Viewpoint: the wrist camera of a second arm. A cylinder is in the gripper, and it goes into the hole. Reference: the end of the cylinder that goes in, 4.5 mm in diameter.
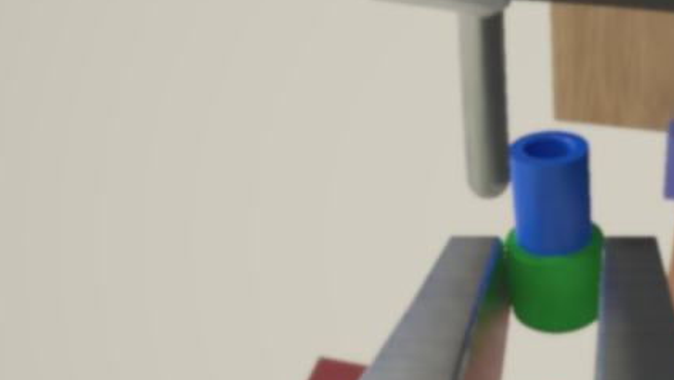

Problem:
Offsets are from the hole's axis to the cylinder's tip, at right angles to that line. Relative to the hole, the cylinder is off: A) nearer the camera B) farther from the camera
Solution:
A

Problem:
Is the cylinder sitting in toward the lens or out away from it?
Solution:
in

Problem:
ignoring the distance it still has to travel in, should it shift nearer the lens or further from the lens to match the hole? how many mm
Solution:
further from the lens, 17.0 mm

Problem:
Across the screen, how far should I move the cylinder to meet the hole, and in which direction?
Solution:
6.9 mm to the right

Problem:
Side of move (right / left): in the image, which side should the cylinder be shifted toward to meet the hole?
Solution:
Right

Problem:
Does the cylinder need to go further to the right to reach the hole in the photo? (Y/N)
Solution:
Y

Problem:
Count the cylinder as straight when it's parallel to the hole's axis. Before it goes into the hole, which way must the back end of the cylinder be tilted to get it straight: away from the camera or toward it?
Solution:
The back end must be tilted 12° toward the camera.

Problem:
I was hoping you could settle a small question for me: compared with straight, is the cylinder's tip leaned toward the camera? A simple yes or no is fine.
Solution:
Yes

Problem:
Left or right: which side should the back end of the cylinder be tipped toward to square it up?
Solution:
Left

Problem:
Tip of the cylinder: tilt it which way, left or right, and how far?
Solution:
2° to the right

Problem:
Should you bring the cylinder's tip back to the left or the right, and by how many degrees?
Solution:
The right, 2°
